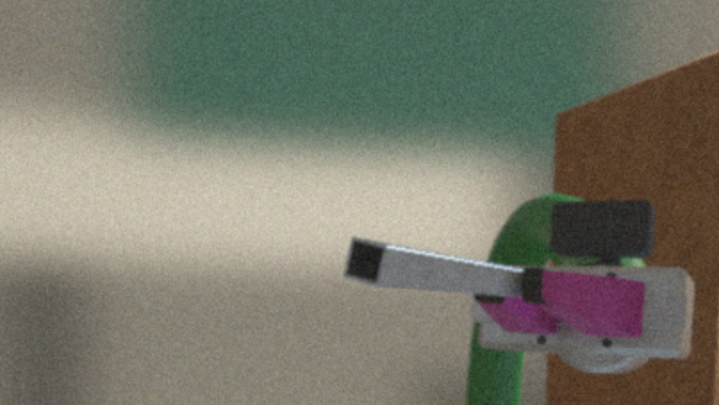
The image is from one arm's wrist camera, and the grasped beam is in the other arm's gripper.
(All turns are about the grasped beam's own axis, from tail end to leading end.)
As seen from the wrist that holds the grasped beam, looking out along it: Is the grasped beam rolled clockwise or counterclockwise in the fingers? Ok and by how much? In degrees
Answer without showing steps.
13° counterclockwise
